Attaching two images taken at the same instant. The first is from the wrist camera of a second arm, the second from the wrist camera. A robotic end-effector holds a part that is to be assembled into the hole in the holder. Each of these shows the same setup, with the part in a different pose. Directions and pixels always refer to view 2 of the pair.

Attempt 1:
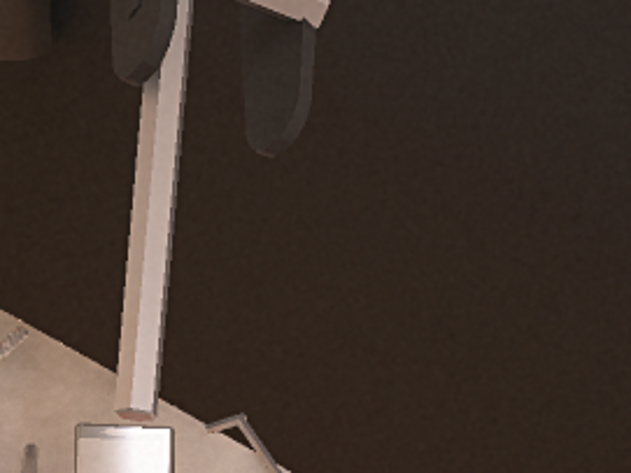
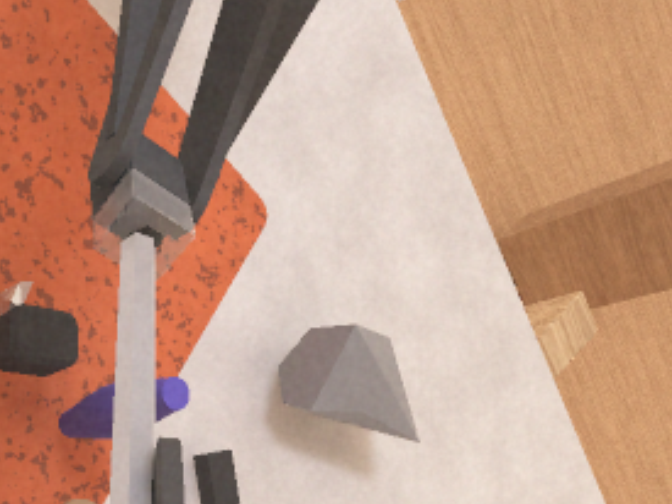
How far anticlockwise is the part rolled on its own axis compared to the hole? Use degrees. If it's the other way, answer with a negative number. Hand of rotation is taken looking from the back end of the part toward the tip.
15
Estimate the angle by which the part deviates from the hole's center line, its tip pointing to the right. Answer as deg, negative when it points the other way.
5
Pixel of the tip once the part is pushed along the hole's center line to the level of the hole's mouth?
(137,239)

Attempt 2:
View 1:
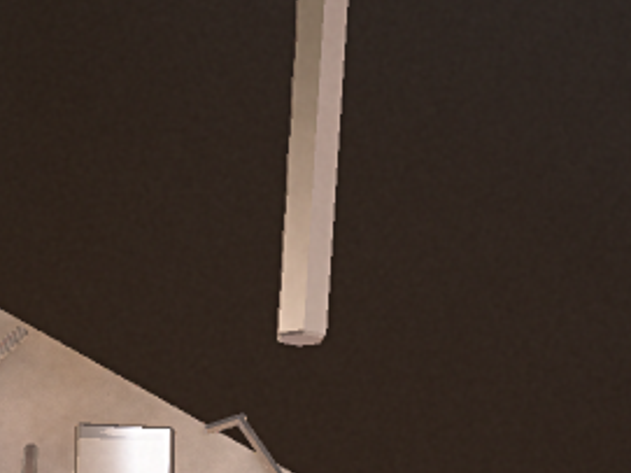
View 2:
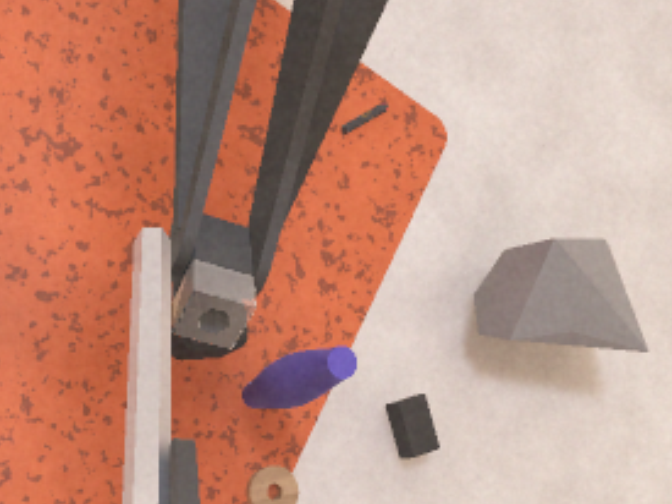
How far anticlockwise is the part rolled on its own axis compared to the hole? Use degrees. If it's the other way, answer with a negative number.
21
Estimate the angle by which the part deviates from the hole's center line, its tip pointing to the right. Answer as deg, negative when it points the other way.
0
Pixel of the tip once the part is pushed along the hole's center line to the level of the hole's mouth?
(152,209)

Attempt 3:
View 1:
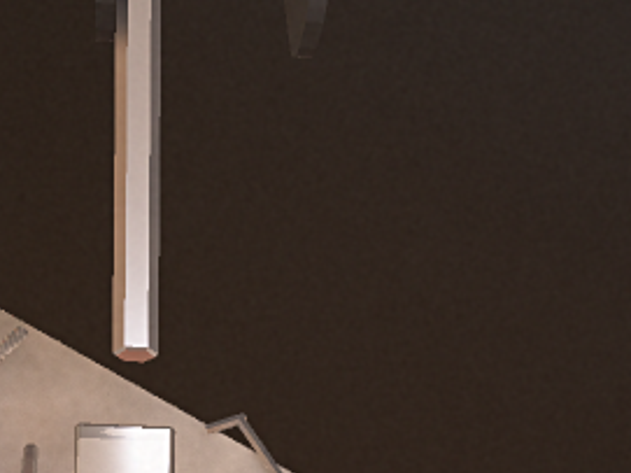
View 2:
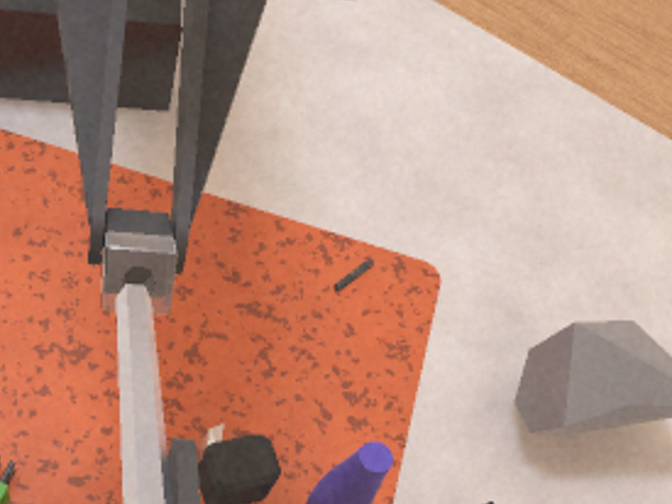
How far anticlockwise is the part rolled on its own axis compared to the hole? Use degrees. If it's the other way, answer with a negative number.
0
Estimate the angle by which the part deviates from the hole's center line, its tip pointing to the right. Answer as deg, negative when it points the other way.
0
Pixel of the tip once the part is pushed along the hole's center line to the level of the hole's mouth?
(132,276)
